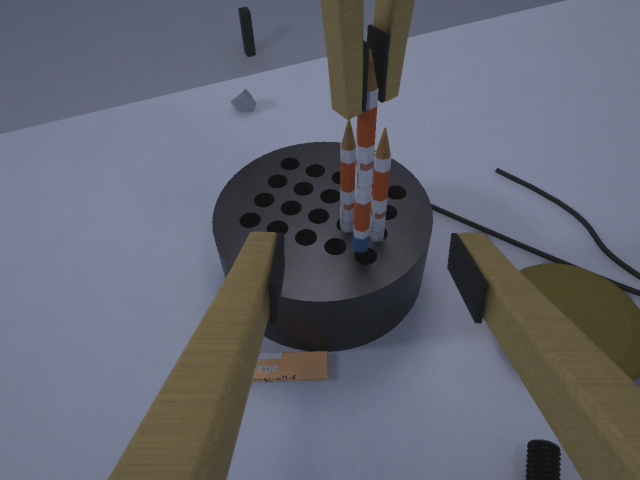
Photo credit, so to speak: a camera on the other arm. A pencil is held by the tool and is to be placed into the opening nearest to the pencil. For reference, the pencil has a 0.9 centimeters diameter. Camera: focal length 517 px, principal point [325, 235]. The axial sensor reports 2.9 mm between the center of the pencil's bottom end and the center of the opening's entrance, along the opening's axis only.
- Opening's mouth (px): [365, 255]
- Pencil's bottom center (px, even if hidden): [360, 247]
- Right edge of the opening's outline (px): [377, 256]
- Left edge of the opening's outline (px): [354, 255]
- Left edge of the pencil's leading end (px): [354, 247]
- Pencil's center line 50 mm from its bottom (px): [363, 182]
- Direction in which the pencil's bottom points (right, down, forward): [0.02, 0.66, 0.75]
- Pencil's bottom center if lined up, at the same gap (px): [365, 252]
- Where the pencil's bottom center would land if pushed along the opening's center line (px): [360, 250]
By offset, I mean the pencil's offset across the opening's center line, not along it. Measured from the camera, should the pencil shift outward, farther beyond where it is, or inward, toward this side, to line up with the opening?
Inward
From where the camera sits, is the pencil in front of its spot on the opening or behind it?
behind
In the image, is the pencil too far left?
Yes
